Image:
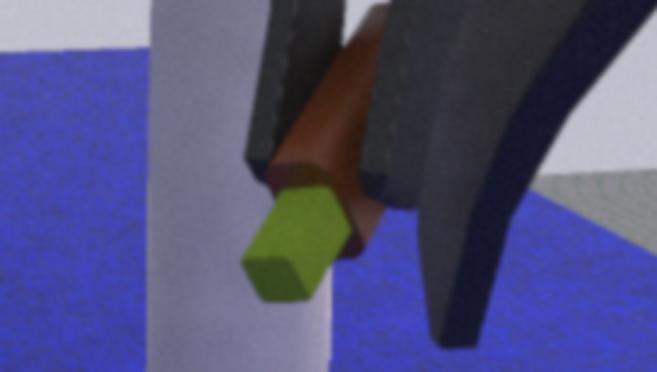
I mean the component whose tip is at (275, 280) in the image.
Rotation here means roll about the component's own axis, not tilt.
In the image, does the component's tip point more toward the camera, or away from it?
toward
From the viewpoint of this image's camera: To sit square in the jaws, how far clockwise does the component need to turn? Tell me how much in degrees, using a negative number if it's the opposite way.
14
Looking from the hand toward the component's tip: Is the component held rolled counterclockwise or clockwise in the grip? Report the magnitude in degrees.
14° clockwise
